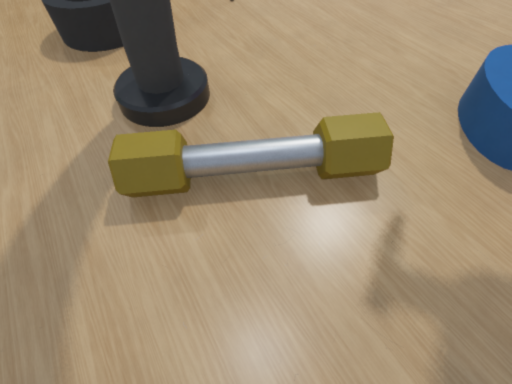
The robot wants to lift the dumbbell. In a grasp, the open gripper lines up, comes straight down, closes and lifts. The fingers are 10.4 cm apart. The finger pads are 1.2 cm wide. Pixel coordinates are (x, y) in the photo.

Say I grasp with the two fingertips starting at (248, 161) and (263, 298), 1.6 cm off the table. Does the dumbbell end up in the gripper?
No.
